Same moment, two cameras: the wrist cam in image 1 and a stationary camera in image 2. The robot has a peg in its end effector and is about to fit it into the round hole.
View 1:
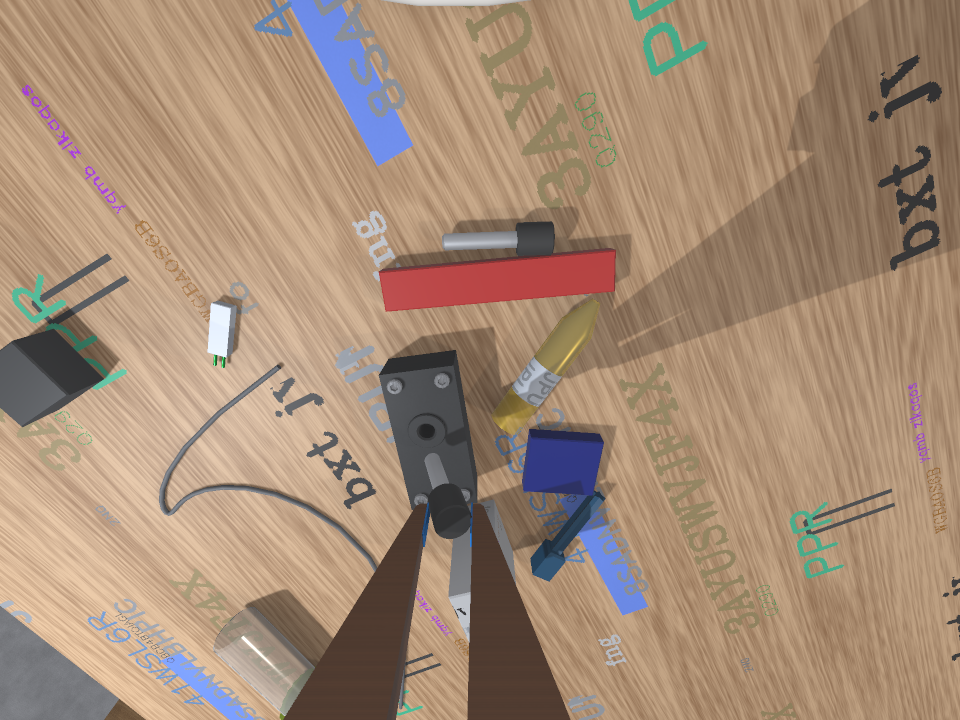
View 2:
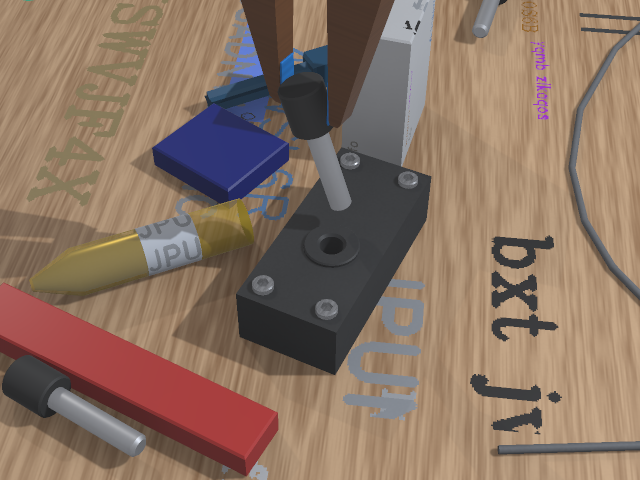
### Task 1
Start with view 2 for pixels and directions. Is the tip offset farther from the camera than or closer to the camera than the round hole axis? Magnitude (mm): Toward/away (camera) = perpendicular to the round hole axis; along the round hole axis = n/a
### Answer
Farther, 8.8 mm

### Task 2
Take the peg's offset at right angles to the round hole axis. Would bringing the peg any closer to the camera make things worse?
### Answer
No

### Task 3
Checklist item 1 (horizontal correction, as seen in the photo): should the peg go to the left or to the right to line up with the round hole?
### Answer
Left

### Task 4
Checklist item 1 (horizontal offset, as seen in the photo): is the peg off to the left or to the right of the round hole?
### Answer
Right

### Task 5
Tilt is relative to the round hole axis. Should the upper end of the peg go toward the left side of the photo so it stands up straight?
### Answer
No

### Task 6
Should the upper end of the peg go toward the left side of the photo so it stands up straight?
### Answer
No

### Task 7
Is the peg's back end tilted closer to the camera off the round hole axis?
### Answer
No

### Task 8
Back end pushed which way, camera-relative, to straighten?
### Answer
Toward the camera.
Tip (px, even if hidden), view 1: [431, 458]
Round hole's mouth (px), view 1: [426, 431]
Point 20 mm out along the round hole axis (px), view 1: [420, 459]
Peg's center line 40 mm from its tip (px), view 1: [451, 518]
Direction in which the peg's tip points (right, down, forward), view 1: [-0.27, -0.26, 0.93]
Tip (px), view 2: [341, 205]
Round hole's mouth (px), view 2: [331, 243]
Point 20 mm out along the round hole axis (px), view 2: [332, 192]
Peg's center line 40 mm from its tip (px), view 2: [302, 91]
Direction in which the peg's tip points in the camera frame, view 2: [0.27, 0.72, 0.64]
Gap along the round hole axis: 6.6 mm
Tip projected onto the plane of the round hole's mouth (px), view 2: [341, 222]
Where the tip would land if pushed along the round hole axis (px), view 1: [433, 449]

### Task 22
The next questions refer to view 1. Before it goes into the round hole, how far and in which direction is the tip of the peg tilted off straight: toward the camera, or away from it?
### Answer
9° away from the camera

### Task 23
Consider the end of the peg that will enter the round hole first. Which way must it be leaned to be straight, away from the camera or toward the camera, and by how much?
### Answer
Toward the camera, 9°
